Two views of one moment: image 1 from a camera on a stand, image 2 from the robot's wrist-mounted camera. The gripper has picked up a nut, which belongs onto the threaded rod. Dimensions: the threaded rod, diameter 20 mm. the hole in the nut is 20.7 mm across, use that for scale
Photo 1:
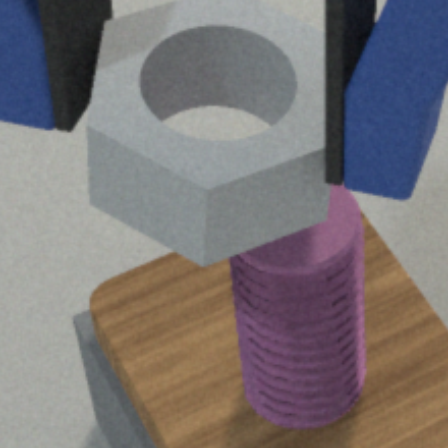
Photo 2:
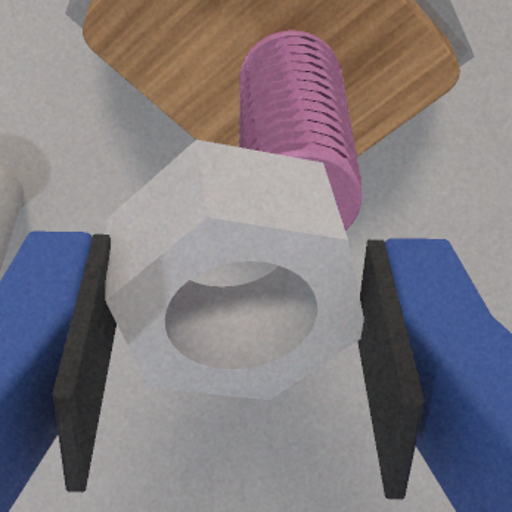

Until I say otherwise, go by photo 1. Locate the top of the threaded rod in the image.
(294, 217)

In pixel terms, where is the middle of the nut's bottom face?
(214, 161)

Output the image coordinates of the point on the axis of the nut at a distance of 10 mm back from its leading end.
(217, 115)

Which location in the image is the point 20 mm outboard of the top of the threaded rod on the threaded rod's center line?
(288, 123)

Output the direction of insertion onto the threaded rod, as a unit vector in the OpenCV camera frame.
[-0.06, 0.70, 0.71]

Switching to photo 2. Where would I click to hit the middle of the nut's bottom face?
(228, 236)

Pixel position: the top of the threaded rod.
(301, 204)

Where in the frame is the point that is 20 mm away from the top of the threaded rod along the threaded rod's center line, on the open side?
(308, 291)

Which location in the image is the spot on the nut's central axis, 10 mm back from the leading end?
(235, 282)

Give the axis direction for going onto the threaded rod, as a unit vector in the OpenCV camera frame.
[0.02, -0.65, 0.76]

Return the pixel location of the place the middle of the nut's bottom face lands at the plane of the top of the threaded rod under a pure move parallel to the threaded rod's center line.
(229, 201)

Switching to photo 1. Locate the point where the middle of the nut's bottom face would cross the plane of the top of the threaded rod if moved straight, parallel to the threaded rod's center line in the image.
(219, 201)

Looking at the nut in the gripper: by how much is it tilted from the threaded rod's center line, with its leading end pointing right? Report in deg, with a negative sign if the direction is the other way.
-6.0

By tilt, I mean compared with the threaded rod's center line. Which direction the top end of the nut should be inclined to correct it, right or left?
It should be inclined to the left.

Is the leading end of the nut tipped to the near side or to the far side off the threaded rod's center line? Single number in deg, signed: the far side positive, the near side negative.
3.0

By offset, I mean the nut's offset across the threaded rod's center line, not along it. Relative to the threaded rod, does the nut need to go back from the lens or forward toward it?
Forward toward the lens, 4.6 mm.
